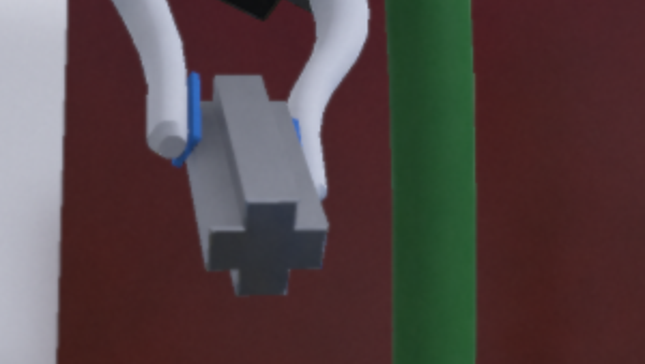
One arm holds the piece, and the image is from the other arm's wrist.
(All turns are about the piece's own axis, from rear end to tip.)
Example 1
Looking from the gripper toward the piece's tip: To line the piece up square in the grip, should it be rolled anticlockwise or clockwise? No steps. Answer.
Anticlockwise
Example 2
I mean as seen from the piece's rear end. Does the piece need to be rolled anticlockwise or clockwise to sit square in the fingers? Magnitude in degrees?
26 degrees anticlockwise
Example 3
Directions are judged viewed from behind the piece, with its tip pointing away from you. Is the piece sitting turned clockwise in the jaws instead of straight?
Yes
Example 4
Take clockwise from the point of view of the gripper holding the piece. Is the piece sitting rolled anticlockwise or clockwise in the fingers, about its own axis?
Clockwise
